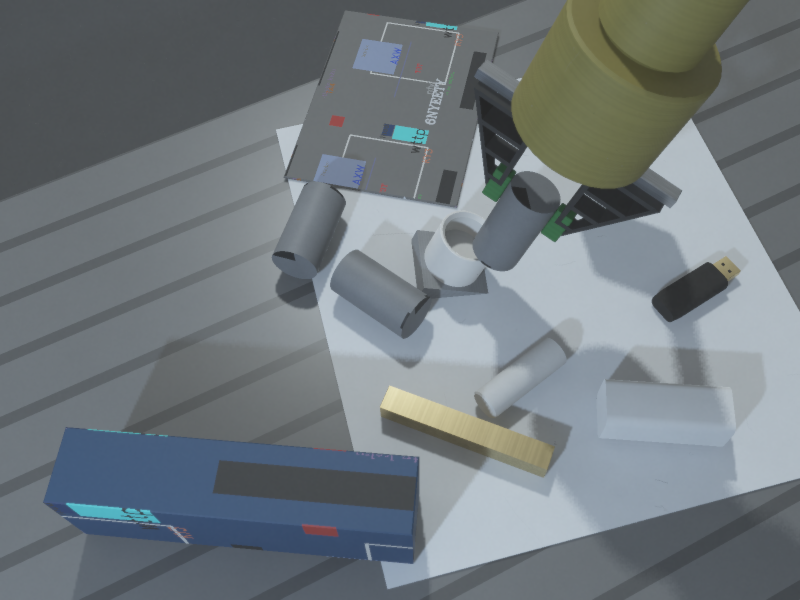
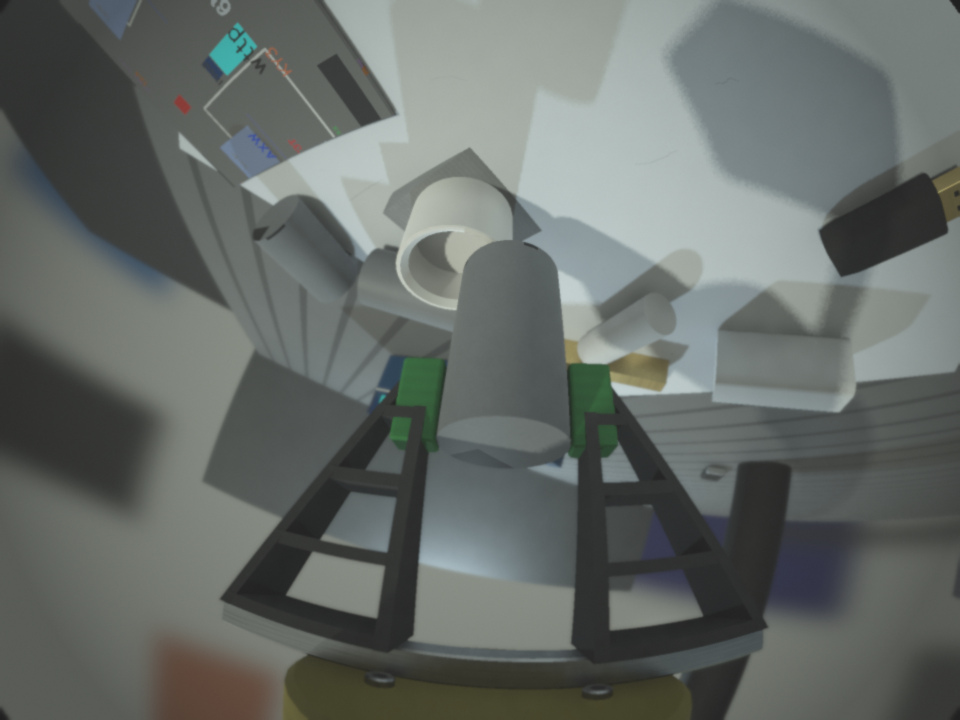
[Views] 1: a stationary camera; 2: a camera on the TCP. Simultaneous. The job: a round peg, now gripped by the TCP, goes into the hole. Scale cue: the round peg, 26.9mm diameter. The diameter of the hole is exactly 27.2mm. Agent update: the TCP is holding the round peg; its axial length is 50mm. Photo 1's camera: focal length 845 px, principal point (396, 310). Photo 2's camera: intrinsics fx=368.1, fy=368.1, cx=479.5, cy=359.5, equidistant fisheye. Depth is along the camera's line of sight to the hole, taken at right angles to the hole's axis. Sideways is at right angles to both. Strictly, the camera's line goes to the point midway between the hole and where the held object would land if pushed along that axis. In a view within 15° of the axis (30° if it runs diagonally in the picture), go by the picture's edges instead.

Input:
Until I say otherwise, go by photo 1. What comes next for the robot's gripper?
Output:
Tilt the round peg's tail end 3° toward the camera, pivoting on its tip. Shift the round peg 0.016 m left. Then slide it straight in.
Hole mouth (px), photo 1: (469, 235)
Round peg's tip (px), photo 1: (495, 250)
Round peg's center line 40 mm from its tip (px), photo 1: (527, 204)
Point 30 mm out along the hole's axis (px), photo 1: (491, 202)
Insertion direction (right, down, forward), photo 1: [-0.30, 0.49, 0.82]
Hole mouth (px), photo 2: (453, 272)
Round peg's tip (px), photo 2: (510, 278)
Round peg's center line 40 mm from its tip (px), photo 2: (505, 405)
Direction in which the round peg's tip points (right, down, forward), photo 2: [0.08, -0.81, 0.58]
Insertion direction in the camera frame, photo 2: [0.06, -0.84, 0.54]
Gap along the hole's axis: 0.002 m
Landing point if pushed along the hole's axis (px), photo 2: (510, 274)
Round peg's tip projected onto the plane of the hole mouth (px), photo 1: (494, 252)
